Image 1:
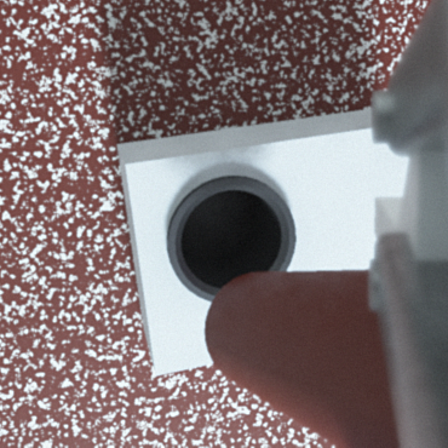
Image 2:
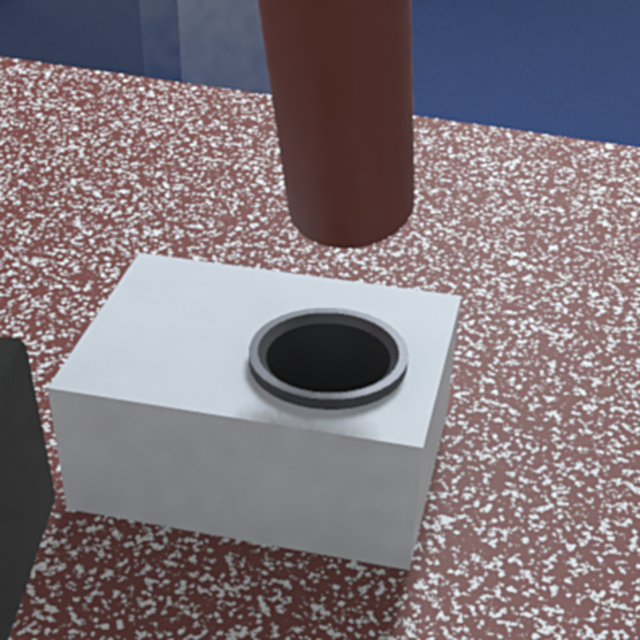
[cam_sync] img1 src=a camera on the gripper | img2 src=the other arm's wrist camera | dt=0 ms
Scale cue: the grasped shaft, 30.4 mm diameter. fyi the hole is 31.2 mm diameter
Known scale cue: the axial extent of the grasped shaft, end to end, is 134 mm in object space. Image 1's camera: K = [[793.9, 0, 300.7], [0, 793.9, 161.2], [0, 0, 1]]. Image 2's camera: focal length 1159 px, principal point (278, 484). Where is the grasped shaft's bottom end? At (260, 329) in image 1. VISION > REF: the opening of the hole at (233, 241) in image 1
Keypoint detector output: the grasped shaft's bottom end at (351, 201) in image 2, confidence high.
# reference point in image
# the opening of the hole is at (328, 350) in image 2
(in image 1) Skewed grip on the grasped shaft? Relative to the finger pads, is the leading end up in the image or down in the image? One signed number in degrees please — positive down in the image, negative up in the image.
18
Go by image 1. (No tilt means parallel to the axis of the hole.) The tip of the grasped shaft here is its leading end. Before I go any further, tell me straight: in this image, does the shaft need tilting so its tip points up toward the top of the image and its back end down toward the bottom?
Yes
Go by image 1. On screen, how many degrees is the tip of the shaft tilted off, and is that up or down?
18°, down
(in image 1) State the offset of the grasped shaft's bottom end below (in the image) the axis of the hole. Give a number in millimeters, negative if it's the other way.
15.1
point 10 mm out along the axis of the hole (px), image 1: (240, 250)
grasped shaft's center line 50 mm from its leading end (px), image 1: (316, 344)
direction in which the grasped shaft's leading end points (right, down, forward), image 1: [-0.28, 0.14, 0.95]
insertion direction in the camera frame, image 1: [-0.28, -0.17, 0.94]
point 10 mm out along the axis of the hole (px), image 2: (329, 316)
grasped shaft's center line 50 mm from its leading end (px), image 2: (336, 19)
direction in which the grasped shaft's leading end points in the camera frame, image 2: [0.11, 0.53, 0.84]
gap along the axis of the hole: 33.1 mm
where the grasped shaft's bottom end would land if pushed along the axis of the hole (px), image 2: (345, 319)
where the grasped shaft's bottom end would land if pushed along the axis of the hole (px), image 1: (235, 289)
